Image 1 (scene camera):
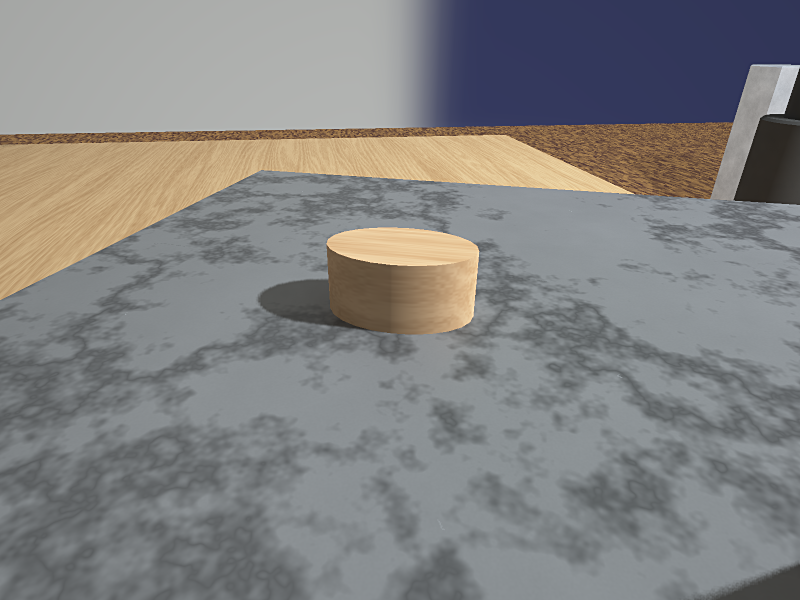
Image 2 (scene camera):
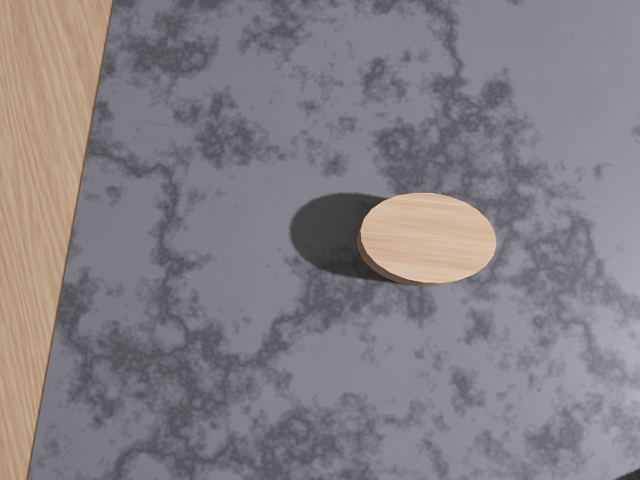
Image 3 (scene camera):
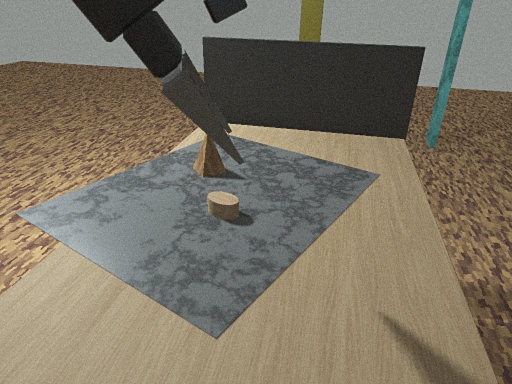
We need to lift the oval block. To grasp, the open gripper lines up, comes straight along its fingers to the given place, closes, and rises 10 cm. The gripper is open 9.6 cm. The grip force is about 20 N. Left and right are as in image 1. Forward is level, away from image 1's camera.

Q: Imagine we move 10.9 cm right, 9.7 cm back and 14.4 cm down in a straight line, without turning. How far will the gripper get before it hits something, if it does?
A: All the way
